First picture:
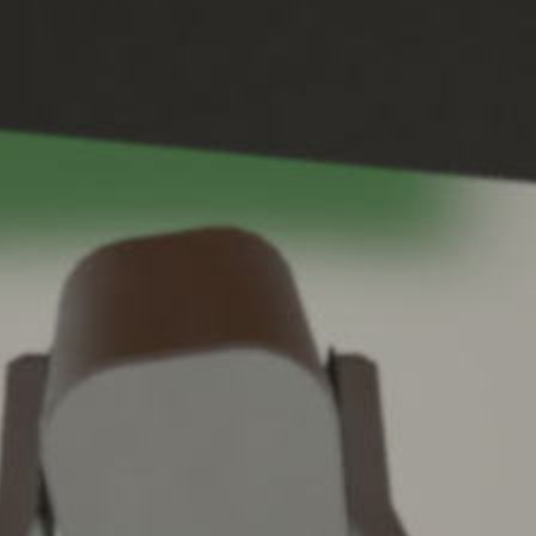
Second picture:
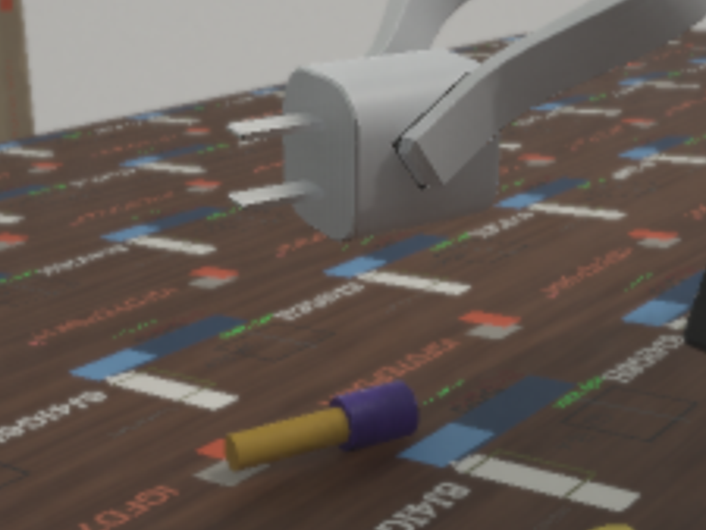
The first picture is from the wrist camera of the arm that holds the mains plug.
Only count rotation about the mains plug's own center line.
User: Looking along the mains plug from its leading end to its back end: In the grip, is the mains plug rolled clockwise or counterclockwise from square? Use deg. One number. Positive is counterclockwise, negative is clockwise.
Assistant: -8
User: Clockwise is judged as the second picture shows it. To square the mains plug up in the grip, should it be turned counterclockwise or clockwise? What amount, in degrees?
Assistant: counterclockwise, 8°
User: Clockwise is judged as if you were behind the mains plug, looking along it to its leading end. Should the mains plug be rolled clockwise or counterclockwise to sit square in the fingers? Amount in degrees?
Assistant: clockwise, 8°
